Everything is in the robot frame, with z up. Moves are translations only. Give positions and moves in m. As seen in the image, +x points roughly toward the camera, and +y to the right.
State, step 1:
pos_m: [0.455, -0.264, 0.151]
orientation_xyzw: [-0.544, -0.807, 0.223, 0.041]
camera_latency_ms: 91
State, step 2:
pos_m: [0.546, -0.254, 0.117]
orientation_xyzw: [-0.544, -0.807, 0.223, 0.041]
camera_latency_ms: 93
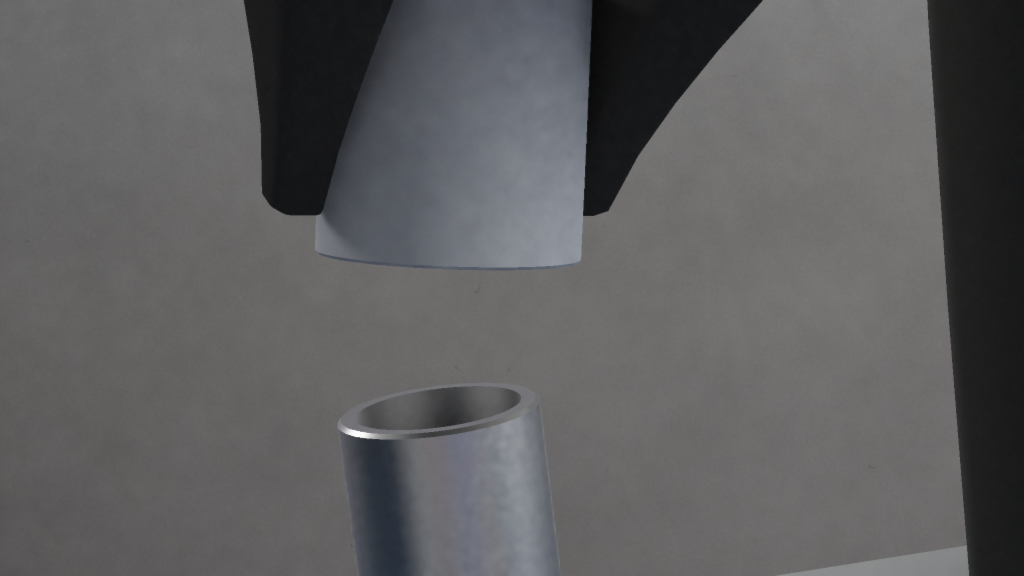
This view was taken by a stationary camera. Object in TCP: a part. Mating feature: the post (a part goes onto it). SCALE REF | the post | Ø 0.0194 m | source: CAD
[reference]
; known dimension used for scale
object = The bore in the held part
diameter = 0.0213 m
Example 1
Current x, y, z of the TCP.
[0.546, -0.254, 0.117]
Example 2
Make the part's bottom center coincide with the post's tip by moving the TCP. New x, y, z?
[0.547, -0.257, 0.103]
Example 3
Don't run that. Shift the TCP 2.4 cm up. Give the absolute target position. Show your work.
Now at [0.546, -0.254, 0.117]
Move by [0.000, 0.000, 0.024]
x: 0.546 + 0.000 = 0.546
y: -0.254 + 0.000 = -0.254
z: 0.117 + 0.024 = 0.141
=> [0.546, -0.254, 0.141]
